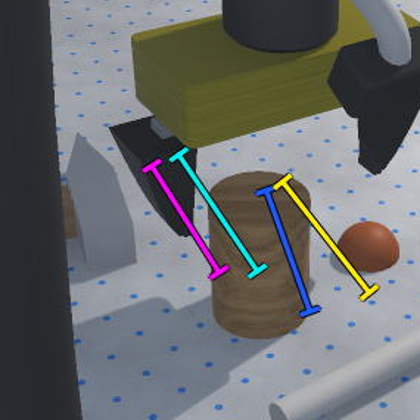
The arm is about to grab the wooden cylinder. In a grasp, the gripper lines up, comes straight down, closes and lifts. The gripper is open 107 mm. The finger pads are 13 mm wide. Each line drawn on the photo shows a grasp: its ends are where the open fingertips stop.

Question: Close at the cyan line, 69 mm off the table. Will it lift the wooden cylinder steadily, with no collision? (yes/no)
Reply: no
